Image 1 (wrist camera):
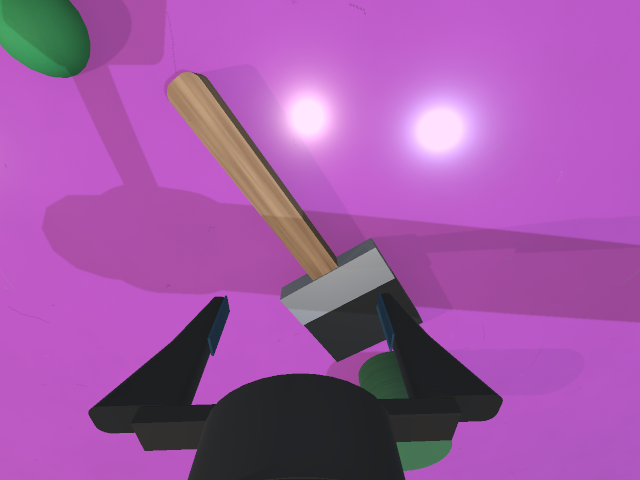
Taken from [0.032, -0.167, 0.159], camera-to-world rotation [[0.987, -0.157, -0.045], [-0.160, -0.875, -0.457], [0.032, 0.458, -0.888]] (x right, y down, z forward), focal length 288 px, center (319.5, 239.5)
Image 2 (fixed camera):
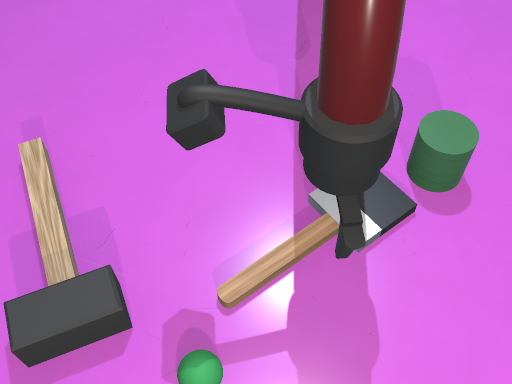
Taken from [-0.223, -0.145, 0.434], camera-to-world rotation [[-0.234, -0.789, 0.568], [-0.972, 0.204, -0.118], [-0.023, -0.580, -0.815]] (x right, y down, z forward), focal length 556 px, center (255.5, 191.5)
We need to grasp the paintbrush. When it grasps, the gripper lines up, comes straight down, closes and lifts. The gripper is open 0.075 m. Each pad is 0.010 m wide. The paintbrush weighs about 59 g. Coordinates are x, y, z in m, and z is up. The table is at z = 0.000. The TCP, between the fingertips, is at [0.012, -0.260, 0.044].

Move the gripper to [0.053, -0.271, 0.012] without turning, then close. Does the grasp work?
No.

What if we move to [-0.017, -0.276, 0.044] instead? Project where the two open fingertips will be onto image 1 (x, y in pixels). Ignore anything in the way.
[184, 334] and [325, 331]

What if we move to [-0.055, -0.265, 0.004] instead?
[144, 285] and [261, 283]
